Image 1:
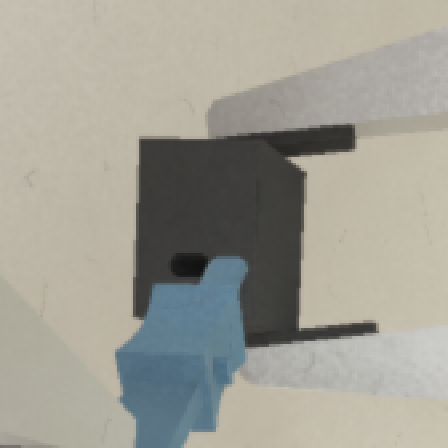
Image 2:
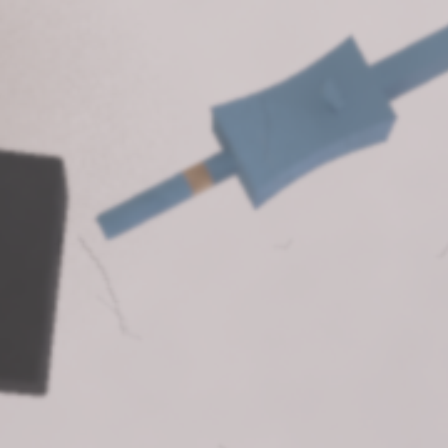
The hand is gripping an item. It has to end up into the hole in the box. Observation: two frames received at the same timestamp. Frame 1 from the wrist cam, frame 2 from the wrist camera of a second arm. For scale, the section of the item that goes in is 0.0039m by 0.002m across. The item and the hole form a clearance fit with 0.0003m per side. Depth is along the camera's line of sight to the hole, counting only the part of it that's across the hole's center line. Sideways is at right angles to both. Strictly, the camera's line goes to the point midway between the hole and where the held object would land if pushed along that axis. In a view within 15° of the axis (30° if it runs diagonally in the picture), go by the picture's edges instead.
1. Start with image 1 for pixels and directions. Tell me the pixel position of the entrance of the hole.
(189, 265)

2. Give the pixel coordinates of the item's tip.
(229, 265)

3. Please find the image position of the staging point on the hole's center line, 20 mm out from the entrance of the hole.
(109, 232)

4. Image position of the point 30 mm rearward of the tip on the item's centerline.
(152, 419)

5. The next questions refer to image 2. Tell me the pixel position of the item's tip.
(100, 229)

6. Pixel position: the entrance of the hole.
(60, 241)

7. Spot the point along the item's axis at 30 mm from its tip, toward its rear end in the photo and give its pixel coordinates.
(416, 65)

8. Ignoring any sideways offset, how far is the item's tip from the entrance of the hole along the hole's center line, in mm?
3 mm

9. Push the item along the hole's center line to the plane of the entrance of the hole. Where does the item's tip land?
(58, 224)

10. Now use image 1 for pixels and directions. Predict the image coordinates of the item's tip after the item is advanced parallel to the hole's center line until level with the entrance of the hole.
(241, 270)

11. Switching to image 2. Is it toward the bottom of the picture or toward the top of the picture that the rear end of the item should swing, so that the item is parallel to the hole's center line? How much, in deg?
Down, 34°

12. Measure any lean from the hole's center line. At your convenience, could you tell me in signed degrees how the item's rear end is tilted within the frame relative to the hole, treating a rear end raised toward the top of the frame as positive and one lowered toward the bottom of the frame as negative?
+34°

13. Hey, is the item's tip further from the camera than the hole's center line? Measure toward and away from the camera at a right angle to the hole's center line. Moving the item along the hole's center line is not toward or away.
No

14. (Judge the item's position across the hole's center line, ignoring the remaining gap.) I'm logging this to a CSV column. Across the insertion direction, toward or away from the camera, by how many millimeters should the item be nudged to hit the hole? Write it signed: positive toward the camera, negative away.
-5

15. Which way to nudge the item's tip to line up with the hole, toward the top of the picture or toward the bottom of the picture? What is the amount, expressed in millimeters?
Down, 1 mm

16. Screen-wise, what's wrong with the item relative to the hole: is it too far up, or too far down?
It's too far up on the screen.

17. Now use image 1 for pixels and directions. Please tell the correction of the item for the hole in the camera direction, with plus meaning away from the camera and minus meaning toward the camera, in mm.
+5 mm
